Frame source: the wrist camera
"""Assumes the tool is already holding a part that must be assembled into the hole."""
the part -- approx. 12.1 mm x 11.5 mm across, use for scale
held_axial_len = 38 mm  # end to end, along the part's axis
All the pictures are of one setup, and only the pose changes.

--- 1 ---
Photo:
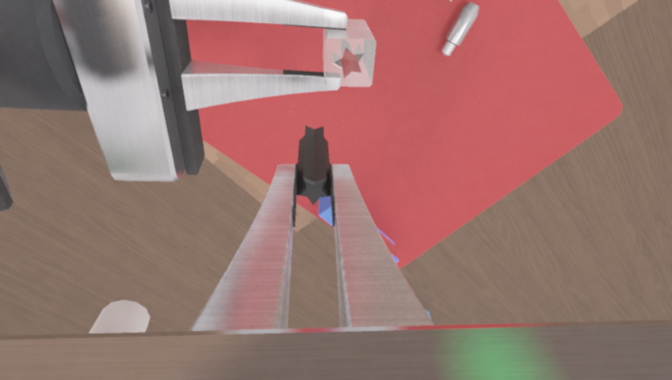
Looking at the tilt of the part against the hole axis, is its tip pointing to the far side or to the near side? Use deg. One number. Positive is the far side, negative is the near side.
0
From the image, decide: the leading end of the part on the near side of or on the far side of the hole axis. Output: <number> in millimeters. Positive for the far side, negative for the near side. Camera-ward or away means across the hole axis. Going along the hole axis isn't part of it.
19
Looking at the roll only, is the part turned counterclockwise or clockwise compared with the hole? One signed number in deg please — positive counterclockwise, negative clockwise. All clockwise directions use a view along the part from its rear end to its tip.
15
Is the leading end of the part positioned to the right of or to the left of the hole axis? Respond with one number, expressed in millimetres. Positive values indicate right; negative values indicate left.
-18
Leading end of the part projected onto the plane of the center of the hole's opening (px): [313, 110]
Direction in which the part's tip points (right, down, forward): [-0.05, -0.60, 0.80]

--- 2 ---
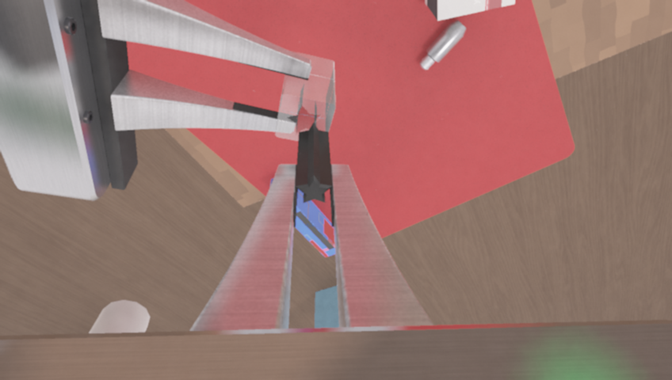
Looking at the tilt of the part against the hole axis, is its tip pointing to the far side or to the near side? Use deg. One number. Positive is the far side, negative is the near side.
7
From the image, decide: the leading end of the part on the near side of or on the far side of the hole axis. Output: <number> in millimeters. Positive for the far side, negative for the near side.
6
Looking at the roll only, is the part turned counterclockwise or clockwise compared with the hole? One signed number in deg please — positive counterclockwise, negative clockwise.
-6
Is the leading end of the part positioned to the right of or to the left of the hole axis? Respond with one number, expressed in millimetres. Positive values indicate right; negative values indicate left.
4
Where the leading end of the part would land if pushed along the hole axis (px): [313, 134]
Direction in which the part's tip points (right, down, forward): [-0.05, -0.60, 0.80]

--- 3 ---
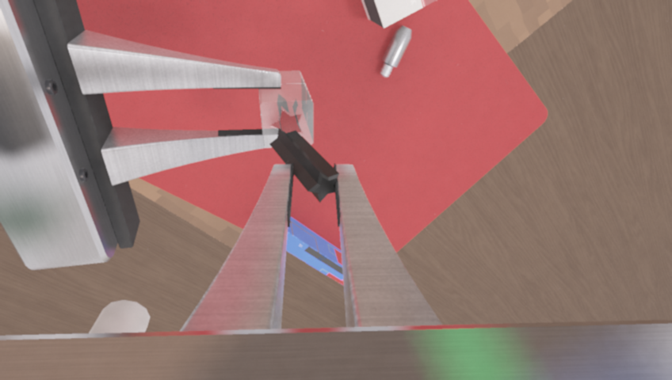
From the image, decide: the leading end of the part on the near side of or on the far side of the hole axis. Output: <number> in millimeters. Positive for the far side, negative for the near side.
3
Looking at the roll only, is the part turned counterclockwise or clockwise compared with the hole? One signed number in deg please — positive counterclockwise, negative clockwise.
0
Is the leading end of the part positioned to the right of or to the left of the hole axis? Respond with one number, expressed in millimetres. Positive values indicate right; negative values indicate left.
-3
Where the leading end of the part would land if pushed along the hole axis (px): [282, 132]
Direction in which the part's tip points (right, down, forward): [-0.47, -0.51, 0.72]

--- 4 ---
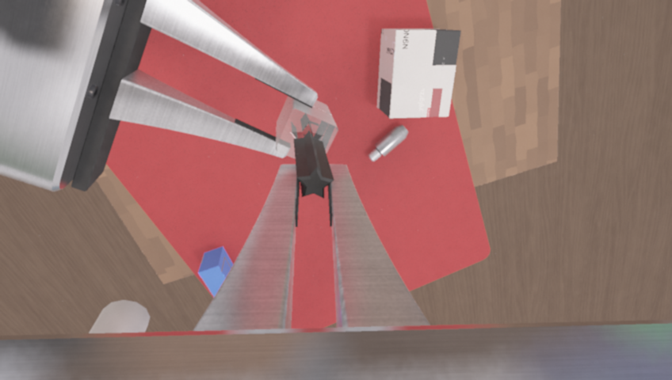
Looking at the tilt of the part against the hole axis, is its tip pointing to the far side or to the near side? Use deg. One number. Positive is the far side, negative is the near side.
0
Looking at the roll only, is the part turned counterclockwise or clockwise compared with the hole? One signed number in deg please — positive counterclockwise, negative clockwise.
0
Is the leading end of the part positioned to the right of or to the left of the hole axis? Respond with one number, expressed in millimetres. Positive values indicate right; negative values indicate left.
0
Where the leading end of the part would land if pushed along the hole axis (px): [306, 139]
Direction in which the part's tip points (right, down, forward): [-0.13, -0.46, 0.88]
